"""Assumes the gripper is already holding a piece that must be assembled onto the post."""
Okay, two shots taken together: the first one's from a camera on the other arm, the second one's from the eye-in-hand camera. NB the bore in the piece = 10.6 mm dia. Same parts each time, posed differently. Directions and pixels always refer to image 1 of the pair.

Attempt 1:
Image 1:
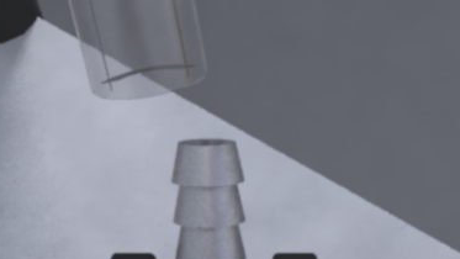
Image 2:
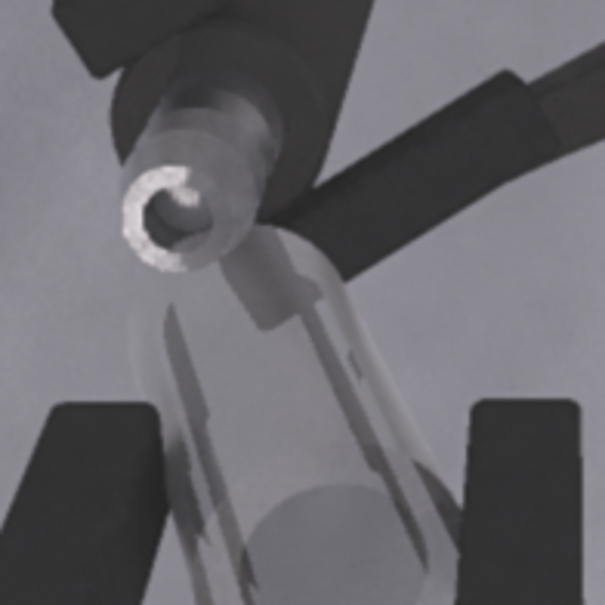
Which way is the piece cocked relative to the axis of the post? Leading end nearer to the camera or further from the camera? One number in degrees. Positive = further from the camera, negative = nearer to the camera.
12

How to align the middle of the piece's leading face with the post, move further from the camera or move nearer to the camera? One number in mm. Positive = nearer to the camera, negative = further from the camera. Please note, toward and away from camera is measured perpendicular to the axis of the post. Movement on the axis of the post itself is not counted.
-1

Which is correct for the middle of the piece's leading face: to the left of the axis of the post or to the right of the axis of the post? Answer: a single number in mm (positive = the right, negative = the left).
-7

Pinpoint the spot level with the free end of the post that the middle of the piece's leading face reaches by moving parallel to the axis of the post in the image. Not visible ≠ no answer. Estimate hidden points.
(153, 144)

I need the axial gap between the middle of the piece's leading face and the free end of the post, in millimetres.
8

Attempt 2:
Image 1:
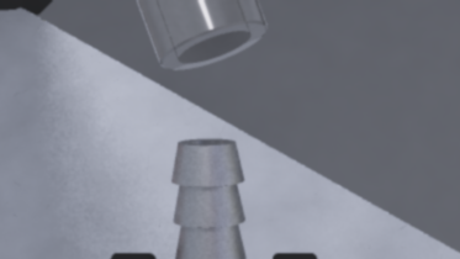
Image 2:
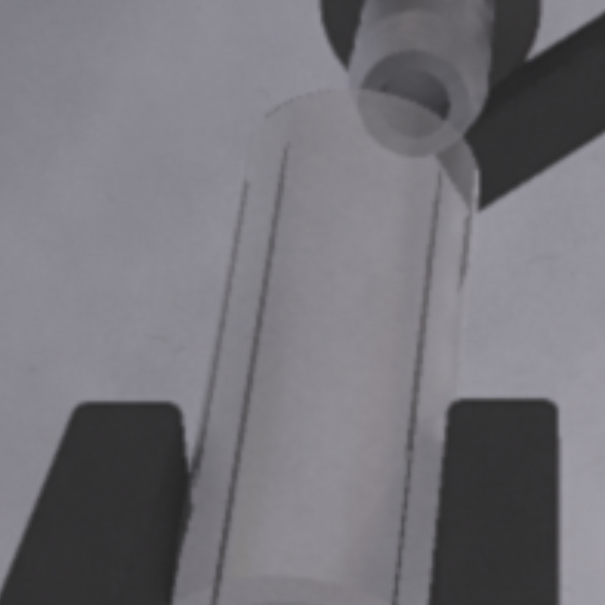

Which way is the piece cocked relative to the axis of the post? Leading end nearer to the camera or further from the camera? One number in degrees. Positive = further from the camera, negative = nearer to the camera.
-17

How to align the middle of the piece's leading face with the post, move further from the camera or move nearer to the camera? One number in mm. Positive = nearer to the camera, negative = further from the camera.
2

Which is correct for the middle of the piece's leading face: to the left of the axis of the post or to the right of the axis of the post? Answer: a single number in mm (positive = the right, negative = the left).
1

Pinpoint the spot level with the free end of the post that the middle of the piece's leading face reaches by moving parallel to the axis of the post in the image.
(217, 139)

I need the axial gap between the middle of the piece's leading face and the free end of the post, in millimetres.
13

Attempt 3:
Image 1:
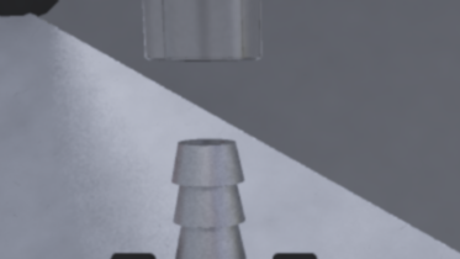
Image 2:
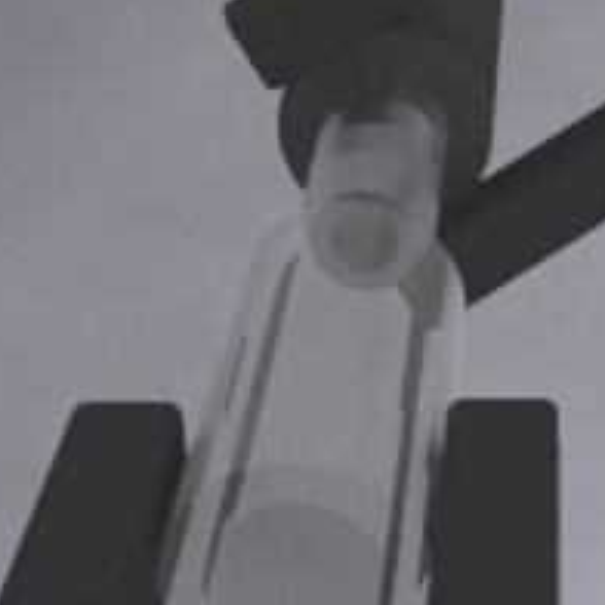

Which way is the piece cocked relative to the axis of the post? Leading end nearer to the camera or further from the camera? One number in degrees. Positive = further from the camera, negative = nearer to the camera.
0

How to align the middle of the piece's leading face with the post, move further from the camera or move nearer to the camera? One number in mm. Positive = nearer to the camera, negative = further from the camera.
0

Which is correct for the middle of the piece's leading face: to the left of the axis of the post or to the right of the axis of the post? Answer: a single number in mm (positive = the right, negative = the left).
0

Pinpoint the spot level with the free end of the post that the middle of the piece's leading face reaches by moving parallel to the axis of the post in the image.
(206, 142)

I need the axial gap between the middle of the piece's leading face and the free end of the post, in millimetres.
11

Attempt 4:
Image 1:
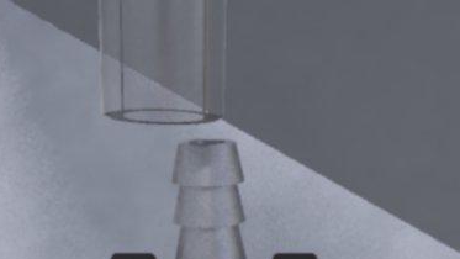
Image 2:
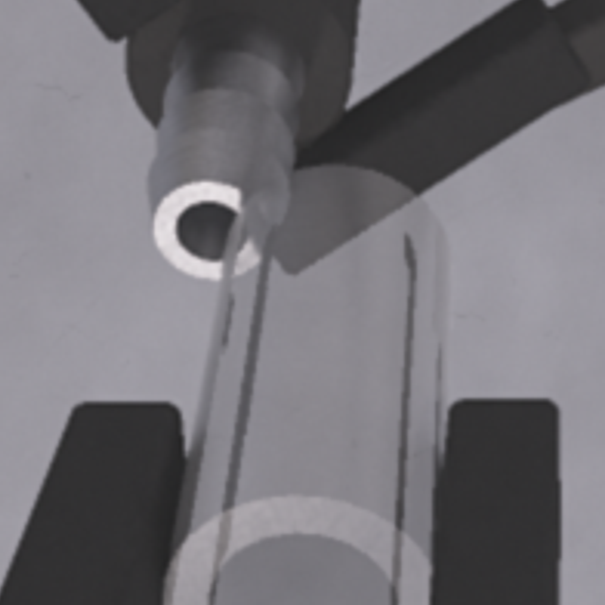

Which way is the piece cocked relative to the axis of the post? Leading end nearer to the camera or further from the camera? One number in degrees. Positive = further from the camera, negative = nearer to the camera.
2

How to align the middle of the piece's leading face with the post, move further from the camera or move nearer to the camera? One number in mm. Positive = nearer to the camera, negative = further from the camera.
-7

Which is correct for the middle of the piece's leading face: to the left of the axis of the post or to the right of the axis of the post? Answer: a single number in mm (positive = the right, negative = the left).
-6

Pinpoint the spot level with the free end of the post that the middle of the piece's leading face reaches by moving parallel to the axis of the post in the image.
(165, 149)

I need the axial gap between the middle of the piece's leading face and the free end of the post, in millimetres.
4

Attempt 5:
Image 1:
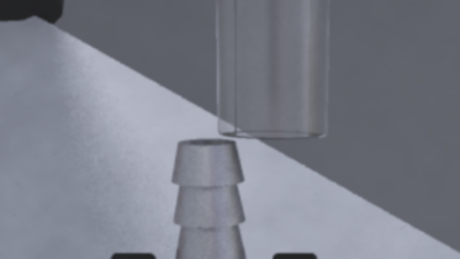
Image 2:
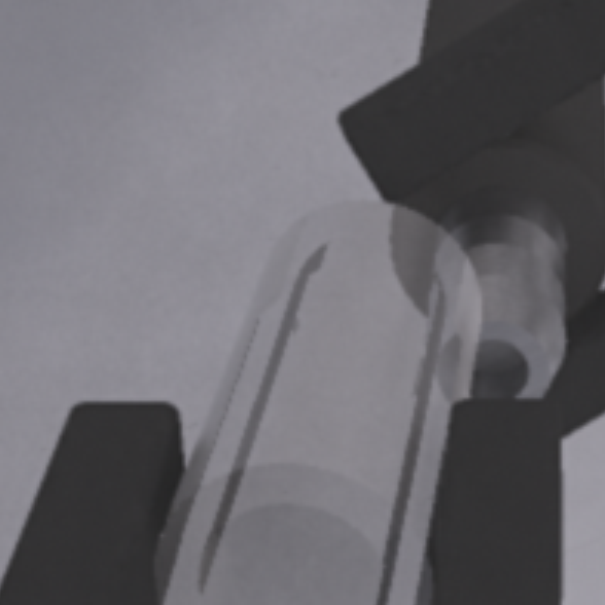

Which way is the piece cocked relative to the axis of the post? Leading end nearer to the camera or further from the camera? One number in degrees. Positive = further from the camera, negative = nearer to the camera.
-2

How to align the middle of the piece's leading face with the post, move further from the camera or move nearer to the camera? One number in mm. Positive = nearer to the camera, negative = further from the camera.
4

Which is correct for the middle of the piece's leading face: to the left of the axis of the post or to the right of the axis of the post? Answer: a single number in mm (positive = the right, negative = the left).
9

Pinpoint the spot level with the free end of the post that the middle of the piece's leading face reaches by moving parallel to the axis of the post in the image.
(272, 137)

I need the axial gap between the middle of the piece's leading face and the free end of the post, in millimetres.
0
